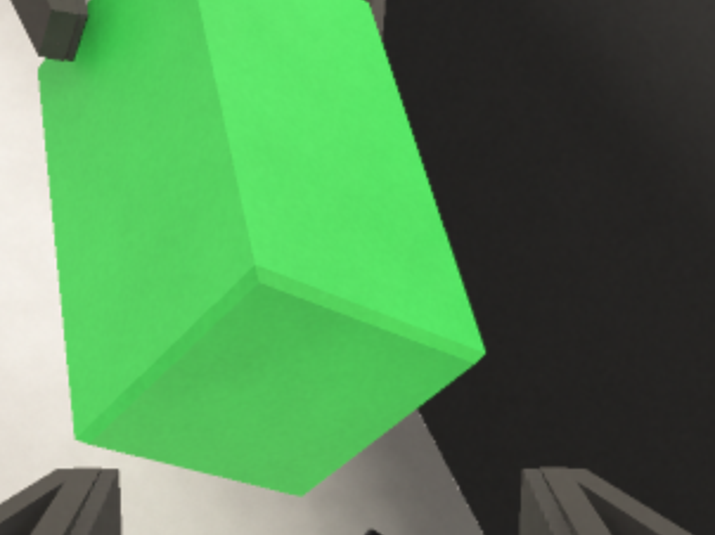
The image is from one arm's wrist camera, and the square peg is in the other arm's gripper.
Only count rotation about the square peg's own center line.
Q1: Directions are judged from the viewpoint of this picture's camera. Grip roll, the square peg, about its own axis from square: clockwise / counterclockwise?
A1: Clockwise
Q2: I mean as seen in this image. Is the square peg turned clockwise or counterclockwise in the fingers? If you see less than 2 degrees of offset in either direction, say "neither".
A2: Clockwise
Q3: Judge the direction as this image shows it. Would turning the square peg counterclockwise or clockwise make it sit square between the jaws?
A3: Counterclockwise
